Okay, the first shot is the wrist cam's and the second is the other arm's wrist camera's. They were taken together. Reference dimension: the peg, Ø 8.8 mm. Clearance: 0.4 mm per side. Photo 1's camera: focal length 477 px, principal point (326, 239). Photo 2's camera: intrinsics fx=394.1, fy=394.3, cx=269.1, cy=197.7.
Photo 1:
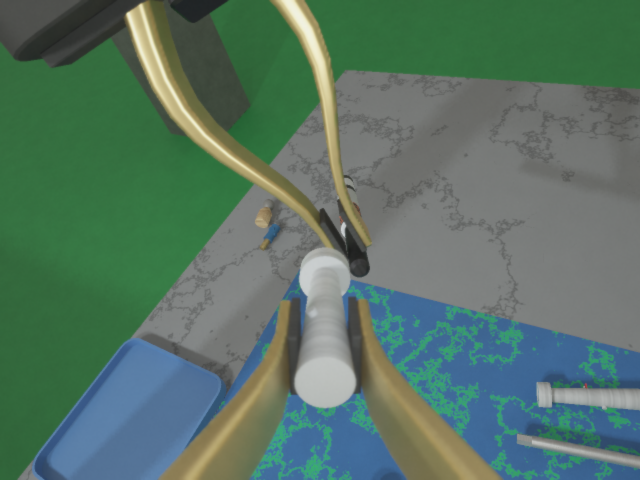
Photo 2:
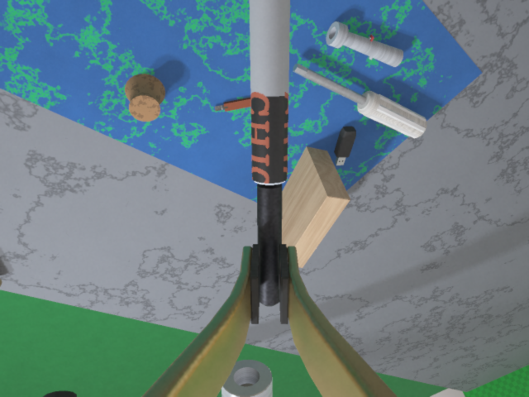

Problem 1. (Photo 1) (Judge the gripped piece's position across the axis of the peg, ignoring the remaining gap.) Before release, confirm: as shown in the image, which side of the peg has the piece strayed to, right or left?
Left
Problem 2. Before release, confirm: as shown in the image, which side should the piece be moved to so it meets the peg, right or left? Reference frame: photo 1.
Right
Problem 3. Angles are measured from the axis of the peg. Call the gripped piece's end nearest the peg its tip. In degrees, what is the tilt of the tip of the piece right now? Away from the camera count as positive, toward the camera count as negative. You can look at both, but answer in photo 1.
+1.6°
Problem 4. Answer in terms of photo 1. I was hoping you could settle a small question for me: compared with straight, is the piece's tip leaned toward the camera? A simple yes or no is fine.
No
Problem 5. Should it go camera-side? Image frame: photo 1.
No.
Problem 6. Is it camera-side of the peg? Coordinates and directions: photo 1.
Yes.
